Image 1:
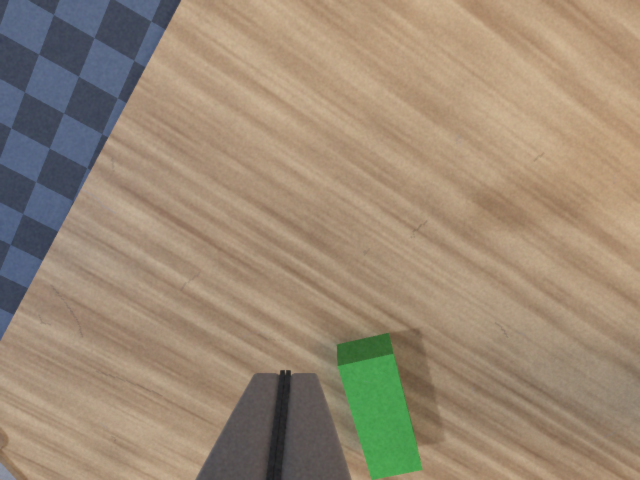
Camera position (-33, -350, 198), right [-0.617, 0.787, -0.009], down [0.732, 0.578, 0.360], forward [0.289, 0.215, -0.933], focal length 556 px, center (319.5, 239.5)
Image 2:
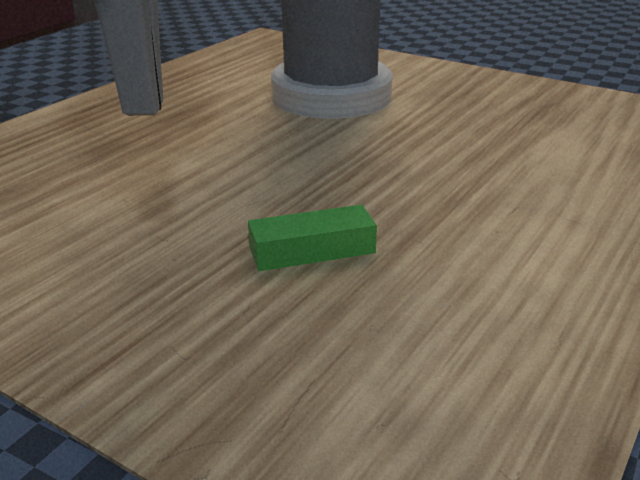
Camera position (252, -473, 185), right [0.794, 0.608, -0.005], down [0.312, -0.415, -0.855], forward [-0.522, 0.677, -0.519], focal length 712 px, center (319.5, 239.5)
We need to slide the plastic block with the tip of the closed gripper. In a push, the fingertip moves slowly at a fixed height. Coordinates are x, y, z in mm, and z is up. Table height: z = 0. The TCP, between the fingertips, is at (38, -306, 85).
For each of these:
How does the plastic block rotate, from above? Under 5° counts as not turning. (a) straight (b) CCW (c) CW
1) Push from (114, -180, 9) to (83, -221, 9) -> a
